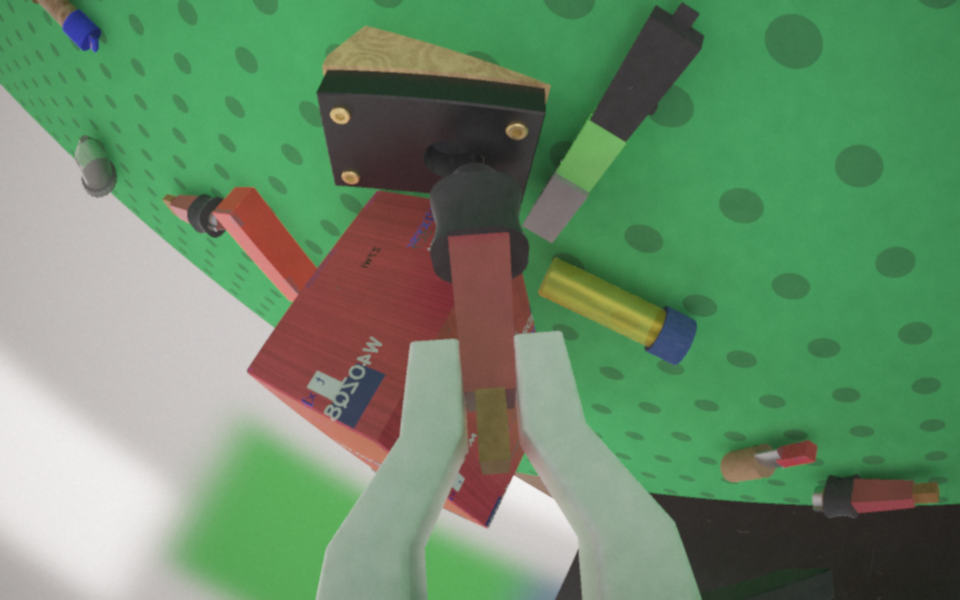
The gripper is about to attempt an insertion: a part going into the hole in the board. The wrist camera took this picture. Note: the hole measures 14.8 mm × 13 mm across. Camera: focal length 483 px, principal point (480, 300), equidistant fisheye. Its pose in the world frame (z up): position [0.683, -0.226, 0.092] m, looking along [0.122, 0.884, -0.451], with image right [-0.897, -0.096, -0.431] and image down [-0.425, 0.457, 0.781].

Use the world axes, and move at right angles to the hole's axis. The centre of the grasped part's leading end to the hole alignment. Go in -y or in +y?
-y
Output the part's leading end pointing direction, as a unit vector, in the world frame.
[0.48, 0.03, -0.87]
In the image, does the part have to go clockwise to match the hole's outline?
Yes.
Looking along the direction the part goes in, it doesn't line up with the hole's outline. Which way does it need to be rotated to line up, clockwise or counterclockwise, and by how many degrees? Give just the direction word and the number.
clockwise 8
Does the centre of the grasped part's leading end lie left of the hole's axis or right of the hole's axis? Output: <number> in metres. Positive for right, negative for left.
+0.007
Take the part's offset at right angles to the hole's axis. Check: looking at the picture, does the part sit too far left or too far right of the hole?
Too far right
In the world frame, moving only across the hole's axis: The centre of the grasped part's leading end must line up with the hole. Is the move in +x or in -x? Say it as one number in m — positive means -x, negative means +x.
-0.006
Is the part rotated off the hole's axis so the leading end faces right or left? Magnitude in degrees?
left, 7 deg
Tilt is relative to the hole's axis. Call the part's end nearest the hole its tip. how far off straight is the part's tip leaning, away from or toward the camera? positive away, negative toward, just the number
+2°
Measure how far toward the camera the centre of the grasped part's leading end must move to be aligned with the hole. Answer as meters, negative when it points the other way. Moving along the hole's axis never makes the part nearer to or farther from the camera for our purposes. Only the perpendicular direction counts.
+0.001
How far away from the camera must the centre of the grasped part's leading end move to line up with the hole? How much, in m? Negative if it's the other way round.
-0.001
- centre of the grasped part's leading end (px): (474, 178)
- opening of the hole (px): (449, 159)
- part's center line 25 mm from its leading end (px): (480, 265)
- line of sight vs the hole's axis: 46 deg
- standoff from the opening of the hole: 0.004 m
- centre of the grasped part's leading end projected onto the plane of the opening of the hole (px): (475, 166)
